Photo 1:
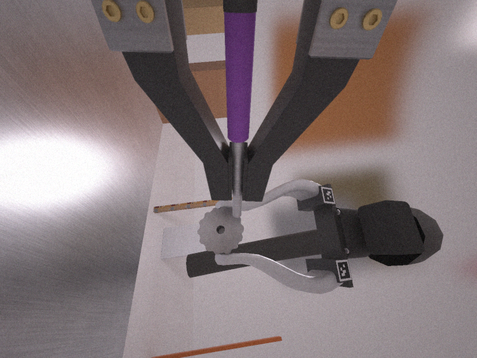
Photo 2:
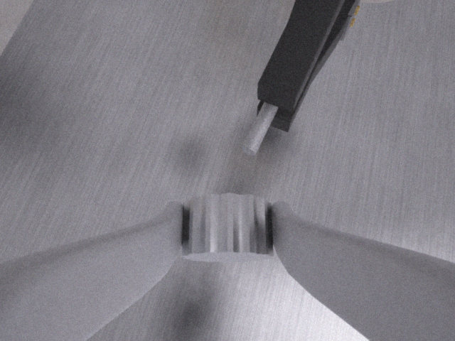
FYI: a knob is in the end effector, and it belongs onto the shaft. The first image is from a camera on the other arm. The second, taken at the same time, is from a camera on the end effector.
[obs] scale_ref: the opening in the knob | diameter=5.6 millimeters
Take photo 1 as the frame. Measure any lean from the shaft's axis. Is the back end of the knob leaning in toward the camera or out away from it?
away
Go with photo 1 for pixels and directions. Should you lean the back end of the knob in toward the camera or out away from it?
toward
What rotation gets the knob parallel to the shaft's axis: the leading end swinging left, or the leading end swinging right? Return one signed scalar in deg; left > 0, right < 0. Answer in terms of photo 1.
-3
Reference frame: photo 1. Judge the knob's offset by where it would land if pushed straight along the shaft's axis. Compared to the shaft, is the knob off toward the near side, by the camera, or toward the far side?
Toward the far side, 0.9 mm.
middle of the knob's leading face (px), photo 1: [220, 229]
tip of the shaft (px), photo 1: [237, 214]
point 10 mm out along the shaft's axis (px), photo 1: [236, 223]
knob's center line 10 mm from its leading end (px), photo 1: [221, 231]
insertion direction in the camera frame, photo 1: [0.01, -0.73, -0.69]
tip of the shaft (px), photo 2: [248, 151]
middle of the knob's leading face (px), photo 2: [227, 205]
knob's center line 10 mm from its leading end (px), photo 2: [227, 233]
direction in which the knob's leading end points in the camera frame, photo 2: [0.00, -0.94, 0.34]
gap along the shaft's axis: 17.8 mm
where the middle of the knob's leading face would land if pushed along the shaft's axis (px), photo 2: [248, 162]
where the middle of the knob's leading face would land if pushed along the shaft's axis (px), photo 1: [219, 213]
